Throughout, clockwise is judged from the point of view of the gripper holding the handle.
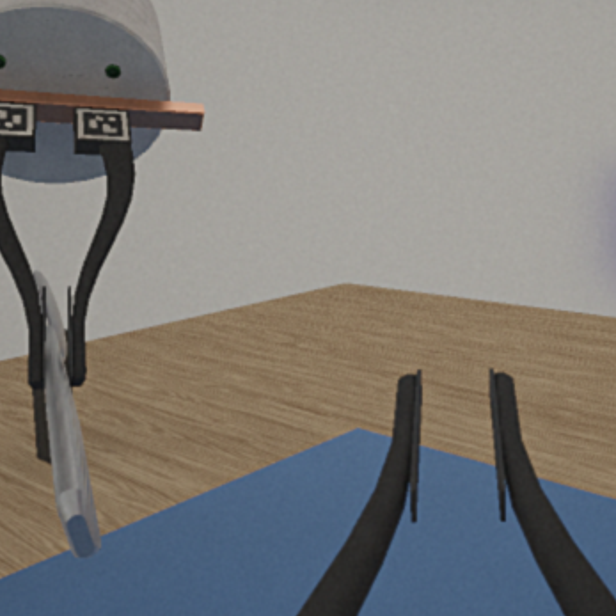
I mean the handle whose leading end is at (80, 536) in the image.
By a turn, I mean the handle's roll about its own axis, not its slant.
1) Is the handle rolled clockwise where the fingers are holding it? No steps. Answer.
yes
